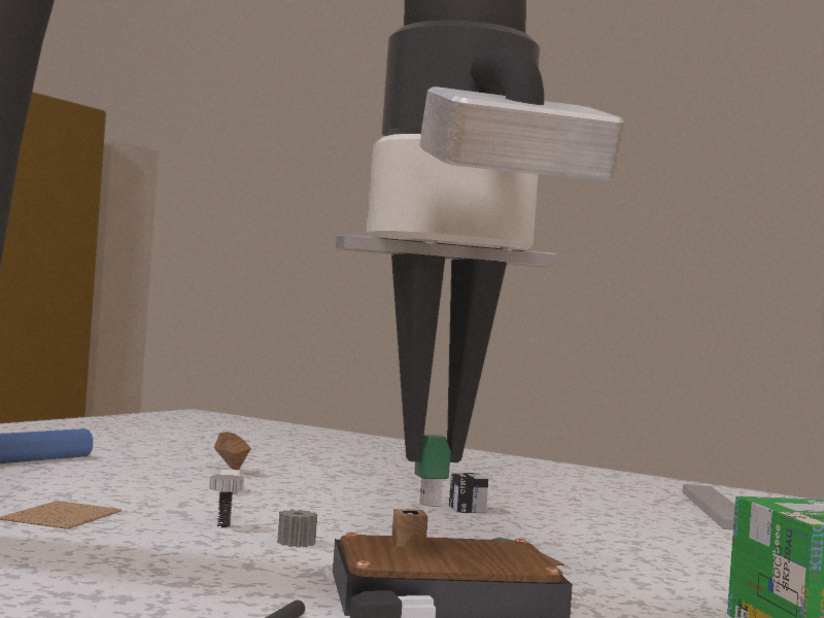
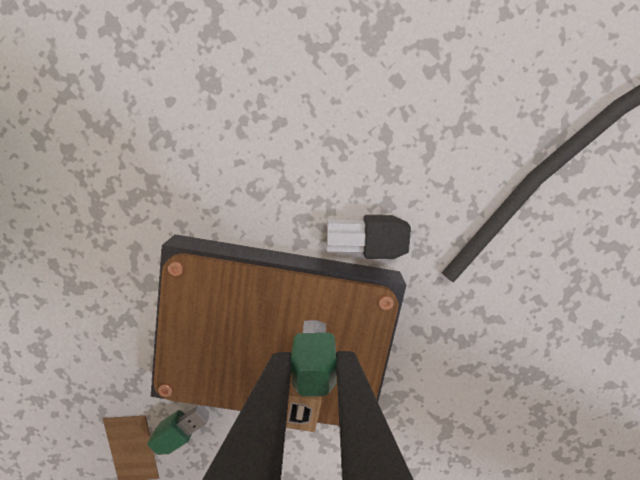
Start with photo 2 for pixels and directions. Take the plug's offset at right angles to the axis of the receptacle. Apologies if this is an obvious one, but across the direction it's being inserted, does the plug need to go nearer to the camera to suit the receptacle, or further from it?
further

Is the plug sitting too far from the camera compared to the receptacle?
No

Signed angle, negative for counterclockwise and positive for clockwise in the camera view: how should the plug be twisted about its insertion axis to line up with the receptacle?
11°

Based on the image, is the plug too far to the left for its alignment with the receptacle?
No

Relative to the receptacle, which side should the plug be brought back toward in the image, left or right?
Left

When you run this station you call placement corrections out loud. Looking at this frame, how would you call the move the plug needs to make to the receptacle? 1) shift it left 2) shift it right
1
